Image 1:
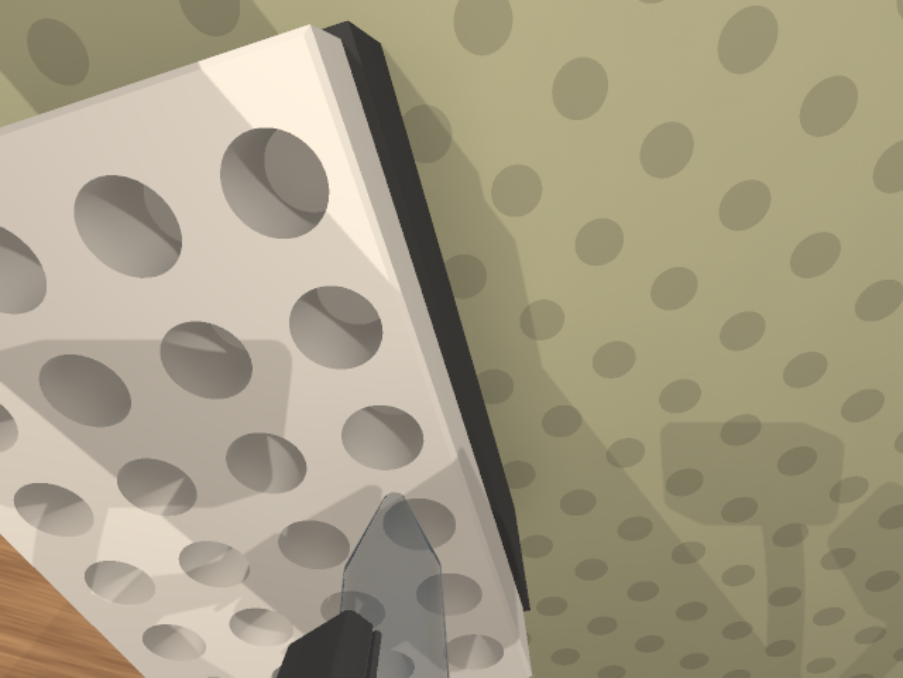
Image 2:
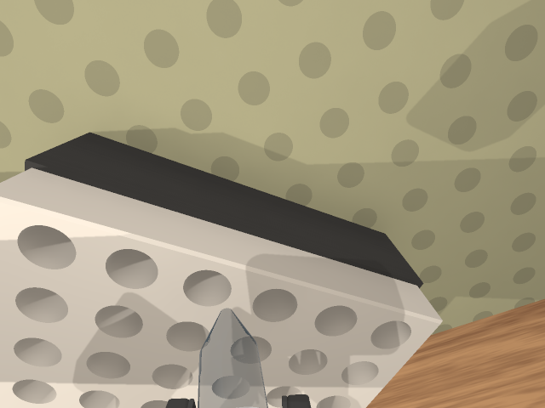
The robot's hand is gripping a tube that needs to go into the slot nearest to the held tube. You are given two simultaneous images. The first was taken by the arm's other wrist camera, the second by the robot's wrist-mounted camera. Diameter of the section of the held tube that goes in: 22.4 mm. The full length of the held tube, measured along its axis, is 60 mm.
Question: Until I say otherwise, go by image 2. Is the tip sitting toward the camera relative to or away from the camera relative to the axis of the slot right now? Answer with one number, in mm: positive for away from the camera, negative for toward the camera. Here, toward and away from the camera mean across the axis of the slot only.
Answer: 0
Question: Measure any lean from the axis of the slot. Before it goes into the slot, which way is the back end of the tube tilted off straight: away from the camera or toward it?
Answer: The back end is tilted 2° toward the camera.
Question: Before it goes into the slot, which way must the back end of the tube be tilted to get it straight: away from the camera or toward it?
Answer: The back end must be tilted 2° away from the camera.
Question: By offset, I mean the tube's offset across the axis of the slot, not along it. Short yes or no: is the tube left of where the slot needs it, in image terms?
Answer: No
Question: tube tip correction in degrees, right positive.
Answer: 8
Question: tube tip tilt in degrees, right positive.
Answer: -8
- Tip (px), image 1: [394, 499]
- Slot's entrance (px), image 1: [382, 438]
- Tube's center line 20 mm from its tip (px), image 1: [393, 571]
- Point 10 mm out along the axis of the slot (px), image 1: [377, 463]
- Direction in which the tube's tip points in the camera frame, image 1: [-0.09, -0.55, 0.83]
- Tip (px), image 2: [226, 312]
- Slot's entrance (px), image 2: [207, 288]
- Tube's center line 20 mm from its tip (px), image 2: [229, 352]
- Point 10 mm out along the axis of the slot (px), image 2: [204, 304]
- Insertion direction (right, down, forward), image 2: [-0.06, -0.44, 0.89]
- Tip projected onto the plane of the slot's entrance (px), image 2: [228, 291]
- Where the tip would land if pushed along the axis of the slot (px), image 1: [399, 464]
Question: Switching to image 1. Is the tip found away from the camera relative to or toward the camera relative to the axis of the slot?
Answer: Away
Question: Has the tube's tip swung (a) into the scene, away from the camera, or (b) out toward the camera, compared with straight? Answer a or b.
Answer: b
